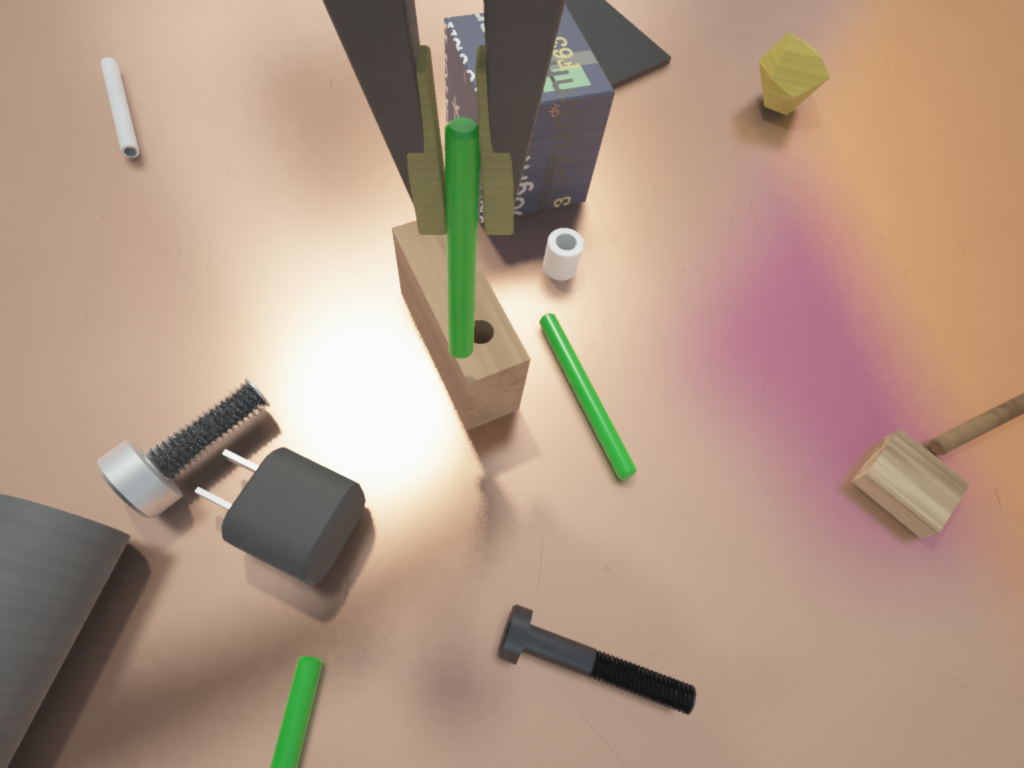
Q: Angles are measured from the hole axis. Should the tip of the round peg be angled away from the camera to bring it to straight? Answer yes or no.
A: yes
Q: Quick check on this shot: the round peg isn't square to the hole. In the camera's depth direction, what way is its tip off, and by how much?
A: Toward the camera, 9°
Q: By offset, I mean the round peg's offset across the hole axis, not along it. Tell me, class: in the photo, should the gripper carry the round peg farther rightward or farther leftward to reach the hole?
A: It should carry it farther rightward.
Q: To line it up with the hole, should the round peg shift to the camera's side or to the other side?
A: the other side
